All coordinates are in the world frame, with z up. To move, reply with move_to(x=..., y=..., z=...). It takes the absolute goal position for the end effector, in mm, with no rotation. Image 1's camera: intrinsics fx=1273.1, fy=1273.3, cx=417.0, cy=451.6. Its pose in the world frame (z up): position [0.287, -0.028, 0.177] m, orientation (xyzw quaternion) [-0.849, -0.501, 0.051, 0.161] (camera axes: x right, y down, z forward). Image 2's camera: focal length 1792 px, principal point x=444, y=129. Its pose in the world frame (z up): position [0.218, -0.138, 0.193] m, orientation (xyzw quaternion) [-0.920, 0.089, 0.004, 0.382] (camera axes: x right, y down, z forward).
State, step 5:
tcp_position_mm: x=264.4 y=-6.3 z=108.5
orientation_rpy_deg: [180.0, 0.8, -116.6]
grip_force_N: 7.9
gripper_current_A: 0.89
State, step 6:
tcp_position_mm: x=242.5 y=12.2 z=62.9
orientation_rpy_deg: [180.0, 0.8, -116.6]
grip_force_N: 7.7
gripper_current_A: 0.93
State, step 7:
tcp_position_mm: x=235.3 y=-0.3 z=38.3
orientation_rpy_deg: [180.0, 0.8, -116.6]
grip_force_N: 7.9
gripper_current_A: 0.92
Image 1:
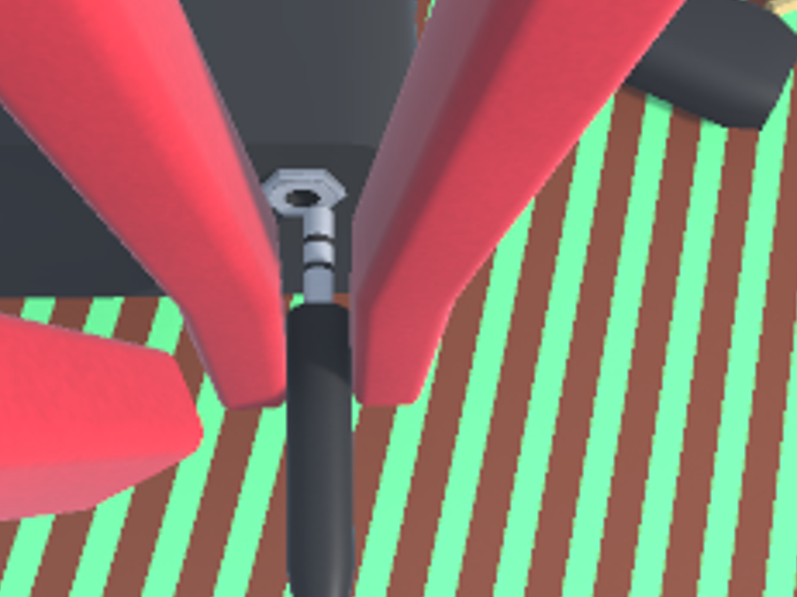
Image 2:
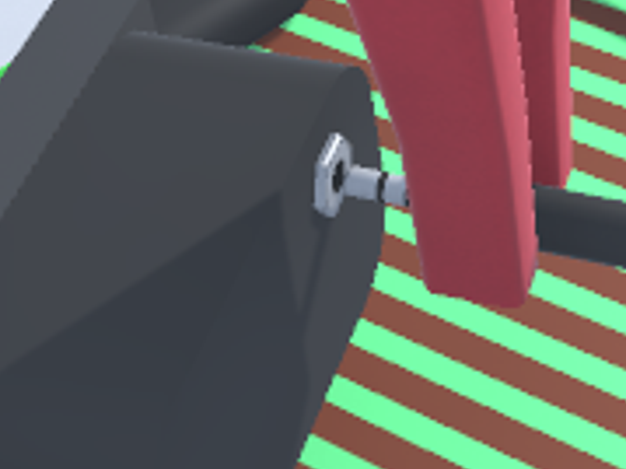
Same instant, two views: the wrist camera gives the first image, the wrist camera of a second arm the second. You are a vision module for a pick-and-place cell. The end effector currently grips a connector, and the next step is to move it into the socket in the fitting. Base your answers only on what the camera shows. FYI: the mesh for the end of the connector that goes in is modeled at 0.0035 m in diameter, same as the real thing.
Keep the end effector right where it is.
move_to(x=235.3, y=-0.3, z=38.3)
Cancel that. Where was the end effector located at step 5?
x=264.4 y=-6.3 z=108.5
